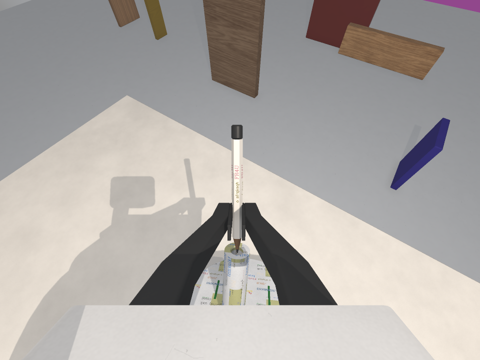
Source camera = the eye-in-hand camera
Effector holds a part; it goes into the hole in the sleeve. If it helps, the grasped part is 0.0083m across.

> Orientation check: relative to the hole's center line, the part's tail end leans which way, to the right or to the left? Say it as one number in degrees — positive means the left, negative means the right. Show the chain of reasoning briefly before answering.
Leading end at x=237, y=252
50 mm back along its center line: x=237, y=193
If it were straight, that would be at x=241, y=197
The difference has a component of 4.3 px to the left
At about 1.34 px/mm, that's 4.3 / 1.34 = 3.2 mm
Its tail end leans asin(3.2 / 50) = 4° that way, so its leading end points to the right
Answer: 4
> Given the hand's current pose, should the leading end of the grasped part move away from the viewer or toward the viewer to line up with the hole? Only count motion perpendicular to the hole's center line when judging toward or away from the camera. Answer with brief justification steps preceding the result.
Leading end at x=237, y=252, hole at x=237, y=250
Gap along the axis ≈ 9.4 mm
Pushed straight in, it lands at x=236, y=261
Its miss has a component of 11.5 px toward the viewer
Scale that way ≈ 0.79 px/mm
Offset = 11.5 / 0.79 = 14.6 mm
Answer: Away
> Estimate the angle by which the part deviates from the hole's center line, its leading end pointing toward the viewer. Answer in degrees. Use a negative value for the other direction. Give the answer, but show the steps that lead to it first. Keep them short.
If it were straight, the part would be seen about 51° from end-on
It's seen about 59° from end-on
Its tail end leans 59 - 51 = 8° away from the viewer, so its leading end points toward the viewer
Answer: 8
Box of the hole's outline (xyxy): [231, 246, 243, 254]
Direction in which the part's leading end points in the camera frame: [0.00, 0.97, 0.23]
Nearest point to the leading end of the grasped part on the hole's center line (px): x=237, y=241
